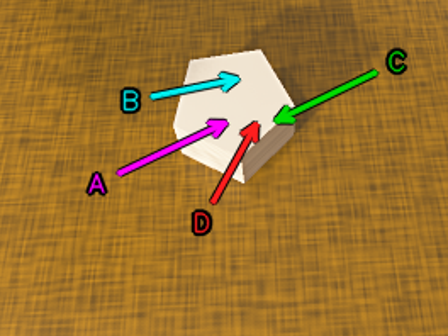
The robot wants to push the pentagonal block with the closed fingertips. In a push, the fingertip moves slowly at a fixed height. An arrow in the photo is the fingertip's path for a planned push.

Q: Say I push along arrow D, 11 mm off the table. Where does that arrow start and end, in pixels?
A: From (213, 201) to (255, 125)

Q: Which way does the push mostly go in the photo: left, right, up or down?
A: up

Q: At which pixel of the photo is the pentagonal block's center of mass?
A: (234, 113)

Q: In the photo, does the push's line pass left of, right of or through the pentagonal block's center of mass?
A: Right of it

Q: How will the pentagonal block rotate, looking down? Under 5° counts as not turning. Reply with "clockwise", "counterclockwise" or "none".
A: counterclockwise
